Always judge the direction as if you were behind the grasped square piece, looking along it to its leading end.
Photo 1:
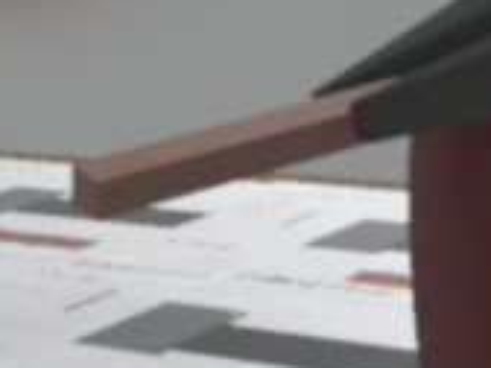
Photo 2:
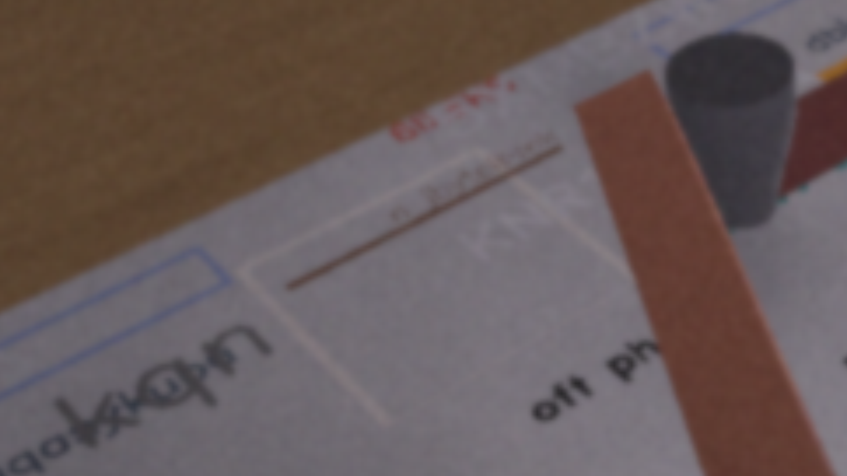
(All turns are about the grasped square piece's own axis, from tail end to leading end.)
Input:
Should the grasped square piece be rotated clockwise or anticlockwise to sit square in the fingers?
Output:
clockwise
